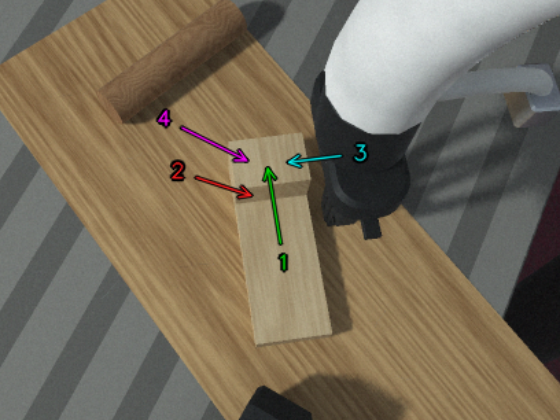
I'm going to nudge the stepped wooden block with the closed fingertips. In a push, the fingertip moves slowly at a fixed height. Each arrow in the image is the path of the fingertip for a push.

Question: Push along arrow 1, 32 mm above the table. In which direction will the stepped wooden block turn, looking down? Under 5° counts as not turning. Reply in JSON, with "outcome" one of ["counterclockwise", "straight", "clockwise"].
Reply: {"outcome": "straight"}
